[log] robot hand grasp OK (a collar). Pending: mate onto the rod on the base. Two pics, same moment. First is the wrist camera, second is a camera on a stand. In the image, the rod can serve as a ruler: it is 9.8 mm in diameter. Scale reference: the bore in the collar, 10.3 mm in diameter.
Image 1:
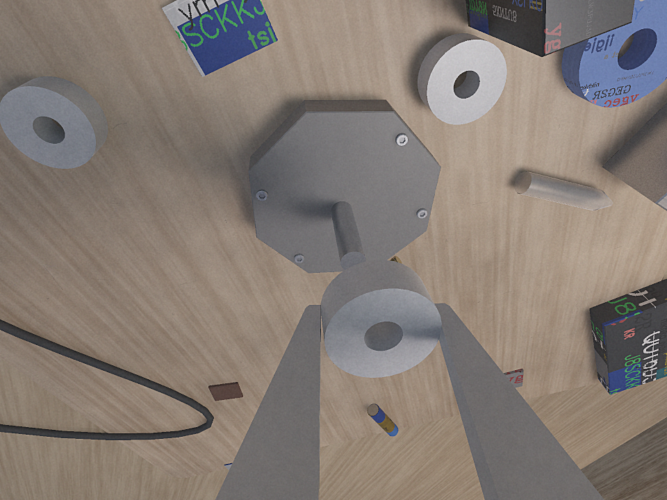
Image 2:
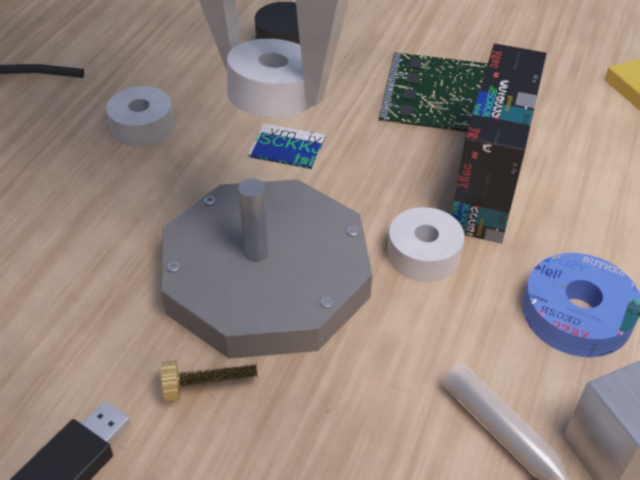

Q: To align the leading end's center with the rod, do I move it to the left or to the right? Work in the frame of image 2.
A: Left

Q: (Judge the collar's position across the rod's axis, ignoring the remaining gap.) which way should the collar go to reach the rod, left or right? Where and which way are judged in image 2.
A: left

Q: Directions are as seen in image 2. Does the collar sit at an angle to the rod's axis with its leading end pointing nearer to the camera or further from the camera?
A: Nearer

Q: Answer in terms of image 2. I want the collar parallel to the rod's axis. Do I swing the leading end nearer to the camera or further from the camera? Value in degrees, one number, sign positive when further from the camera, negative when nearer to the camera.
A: 6

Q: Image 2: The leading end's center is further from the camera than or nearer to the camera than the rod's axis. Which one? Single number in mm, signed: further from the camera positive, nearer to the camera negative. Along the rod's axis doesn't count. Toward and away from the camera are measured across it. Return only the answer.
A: 9.4

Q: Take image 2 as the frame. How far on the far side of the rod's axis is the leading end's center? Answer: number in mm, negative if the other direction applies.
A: 9.4
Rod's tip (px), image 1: [353, 261]
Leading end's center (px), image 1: [373, 304]
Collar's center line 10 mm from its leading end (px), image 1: [380, 328]
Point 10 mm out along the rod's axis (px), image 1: [357, 279]
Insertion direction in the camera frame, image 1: [-0.11, -0.62, 0.78]
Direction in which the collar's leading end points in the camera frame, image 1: [-0.11, -0.51, 0.85]
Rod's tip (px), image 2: [251, 187]
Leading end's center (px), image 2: [271, 94]
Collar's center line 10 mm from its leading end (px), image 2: [272, 68]
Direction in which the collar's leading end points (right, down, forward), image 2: [-0.09, 0.76, 0.65]
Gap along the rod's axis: 34.5 mm
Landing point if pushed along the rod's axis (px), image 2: [274, 169]
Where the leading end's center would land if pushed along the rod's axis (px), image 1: [355, 234]

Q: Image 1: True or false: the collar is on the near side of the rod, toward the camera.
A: True
